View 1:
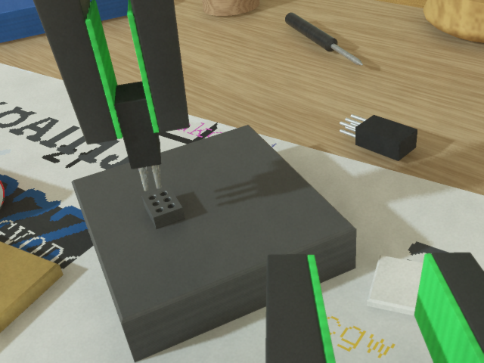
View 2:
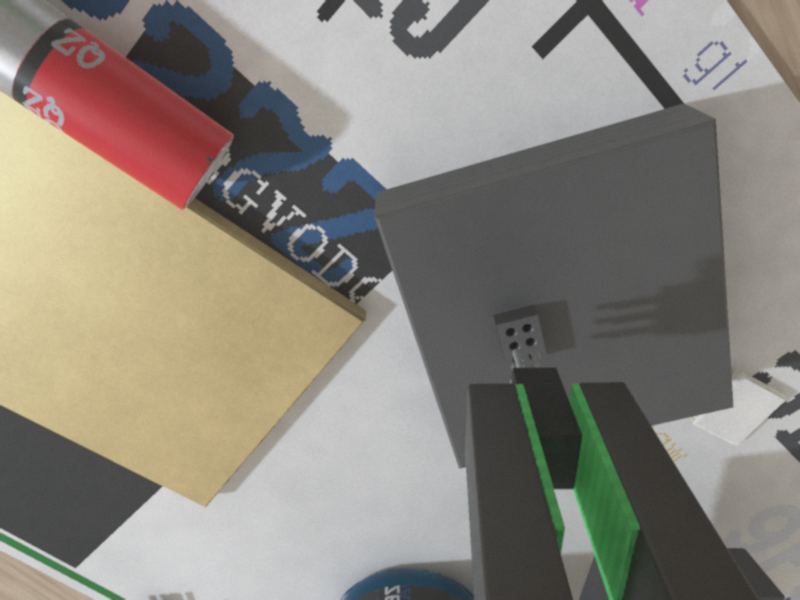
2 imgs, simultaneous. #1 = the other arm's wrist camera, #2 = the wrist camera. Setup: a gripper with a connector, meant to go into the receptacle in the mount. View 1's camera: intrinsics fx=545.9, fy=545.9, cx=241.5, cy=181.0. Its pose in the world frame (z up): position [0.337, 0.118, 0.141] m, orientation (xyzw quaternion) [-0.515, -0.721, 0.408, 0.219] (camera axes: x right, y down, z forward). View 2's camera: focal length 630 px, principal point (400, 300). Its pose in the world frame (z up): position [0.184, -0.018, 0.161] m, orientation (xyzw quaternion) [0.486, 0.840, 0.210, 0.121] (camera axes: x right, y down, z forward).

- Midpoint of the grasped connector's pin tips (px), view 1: (152, 181)
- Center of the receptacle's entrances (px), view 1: (161, 201)
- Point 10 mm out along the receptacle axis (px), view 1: (154, 173)
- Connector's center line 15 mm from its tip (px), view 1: (141, 135)
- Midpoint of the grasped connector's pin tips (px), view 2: (523, 366)
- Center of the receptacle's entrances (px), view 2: (522, 344)
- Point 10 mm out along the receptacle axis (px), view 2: (531, 371)
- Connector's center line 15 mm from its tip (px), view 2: (538, 413)
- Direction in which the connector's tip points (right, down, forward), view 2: [0.00, -0.47, 0.88]
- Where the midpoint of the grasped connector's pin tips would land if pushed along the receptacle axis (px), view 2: (517, 346)
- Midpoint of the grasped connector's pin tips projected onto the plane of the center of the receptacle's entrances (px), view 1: (157, 202)

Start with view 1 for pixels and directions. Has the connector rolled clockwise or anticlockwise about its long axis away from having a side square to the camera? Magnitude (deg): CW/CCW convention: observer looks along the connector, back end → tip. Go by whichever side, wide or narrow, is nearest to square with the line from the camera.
Clockwise, 7 degrees

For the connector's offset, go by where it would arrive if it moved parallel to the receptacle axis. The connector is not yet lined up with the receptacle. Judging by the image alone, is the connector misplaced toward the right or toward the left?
Toward the left

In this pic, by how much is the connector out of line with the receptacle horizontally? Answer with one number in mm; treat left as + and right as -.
+1.2 mm

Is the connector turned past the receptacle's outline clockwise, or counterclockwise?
clockwise

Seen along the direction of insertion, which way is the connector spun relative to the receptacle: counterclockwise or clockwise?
It's spun clockwise.
